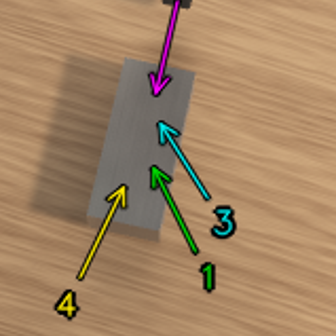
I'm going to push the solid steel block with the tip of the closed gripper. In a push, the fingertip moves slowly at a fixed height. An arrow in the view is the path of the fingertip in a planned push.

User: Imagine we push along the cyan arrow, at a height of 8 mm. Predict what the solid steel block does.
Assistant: It slides, and turns counterclockwise by about 20° (seen from above).
